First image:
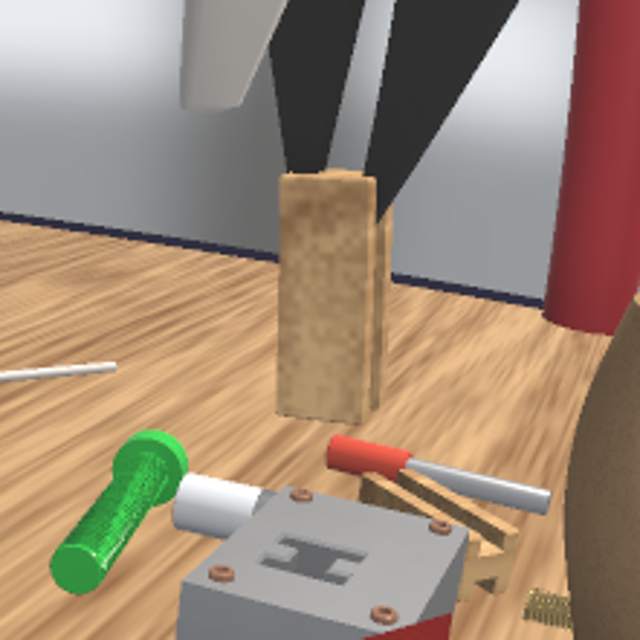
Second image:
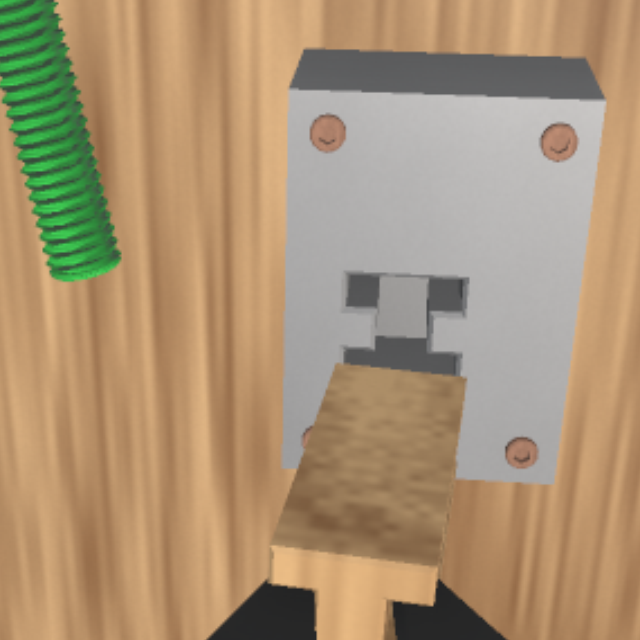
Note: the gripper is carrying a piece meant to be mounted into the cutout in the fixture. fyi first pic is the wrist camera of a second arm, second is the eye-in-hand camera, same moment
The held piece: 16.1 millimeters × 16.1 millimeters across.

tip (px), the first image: [331, 410]
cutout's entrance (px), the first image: [312, 557]
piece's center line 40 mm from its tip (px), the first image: [337, 191]
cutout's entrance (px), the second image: [401, 332]
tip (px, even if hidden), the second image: [396, 426]
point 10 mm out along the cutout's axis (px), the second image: [400, 361]
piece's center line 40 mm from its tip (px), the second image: [351, 608]
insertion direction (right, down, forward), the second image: [0.10, -0.49, 0.86]
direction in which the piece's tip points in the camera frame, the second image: [0.19, -0.49, 0.85]
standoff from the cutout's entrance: 29.5 mm
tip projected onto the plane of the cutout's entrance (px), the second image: [400, 333]
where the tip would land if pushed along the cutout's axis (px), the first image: [311, 557]
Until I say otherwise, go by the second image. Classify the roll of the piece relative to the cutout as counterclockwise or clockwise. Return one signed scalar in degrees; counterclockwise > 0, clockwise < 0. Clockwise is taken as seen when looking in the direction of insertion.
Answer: -1.2
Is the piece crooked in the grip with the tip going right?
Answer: yes
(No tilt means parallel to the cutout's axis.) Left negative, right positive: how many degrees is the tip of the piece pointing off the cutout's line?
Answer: 5.1°
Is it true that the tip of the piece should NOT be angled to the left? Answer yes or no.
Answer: no
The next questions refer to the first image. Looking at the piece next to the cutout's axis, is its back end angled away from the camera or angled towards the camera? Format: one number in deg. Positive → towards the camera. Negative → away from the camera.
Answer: -1.3
